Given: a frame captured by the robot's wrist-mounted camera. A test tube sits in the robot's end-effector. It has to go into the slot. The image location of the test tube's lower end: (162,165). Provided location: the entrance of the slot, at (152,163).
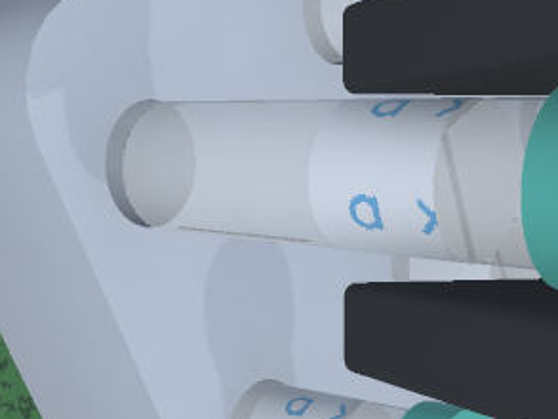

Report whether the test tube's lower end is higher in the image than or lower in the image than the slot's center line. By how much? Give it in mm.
0.2 mm lower
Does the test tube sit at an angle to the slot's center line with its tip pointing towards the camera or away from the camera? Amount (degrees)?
1 deg towards
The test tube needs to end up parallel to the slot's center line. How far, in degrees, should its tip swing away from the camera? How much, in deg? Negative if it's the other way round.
1
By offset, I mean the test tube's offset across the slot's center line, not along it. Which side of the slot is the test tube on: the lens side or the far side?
the lens side
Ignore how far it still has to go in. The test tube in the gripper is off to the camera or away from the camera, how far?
To the camera, 5.2 mm.
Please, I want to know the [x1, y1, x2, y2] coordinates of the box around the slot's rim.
[105, 99, 195, 227]
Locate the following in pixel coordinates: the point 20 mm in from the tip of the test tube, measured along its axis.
(314,172)
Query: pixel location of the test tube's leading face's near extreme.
(121,165)
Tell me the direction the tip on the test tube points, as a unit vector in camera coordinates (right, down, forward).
[-0.62, -0.06, 0.78]
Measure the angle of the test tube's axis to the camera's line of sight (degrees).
47
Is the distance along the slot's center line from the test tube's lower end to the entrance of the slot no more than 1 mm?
No
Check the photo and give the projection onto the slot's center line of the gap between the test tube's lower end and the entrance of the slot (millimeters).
6.8
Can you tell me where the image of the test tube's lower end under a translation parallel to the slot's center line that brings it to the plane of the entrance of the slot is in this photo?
(120,165)
